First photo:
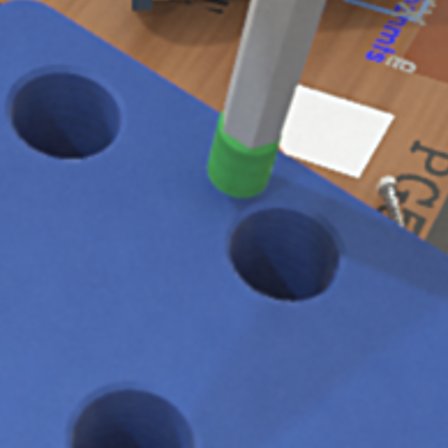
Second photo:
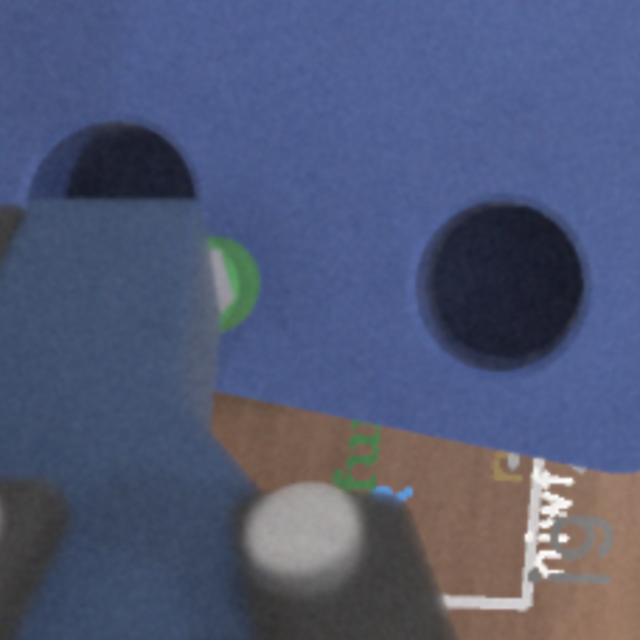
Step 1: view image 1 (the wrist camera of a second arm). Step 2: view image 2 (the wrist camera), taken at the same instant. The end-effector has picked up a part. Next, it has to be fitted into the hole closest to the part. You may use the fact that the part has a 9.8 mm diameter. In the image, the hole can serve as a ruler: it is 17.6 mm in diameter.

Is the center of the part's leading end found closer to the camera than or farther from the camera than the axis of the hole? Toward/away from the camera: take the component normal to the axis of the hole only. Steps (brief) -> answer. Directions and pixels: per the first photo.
The first photo: leading end at (236, 176), hole at (286, 250)
The second photo: leading end at (214, 284), hole at (108, 204)
Let g be the gap along the axis, d the offset away from the first photo's camera, and s the offset to the right in the first photo
s ≈ -10.7 mm
In the first photo it looks 8.0 mm out along the axis: 0.63 g + 0.77 d + 0.04 s = 8.0
In the second photo it looks 7.2 mm across the axis (down is positive): 0.98 d + 0.2 s = 7.2
Solving: g = 1.7 mm, d = 9.5 mm
=> farther
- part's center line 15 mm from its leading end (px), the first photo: (257, 105)
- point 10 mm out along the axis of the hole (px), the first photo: (301, 208)
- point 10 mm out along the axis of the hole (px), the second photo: (78, 202)
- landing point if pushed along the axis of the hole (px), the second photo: (217, 283)
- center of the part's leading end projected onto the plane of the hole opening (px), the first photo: (234, 183)
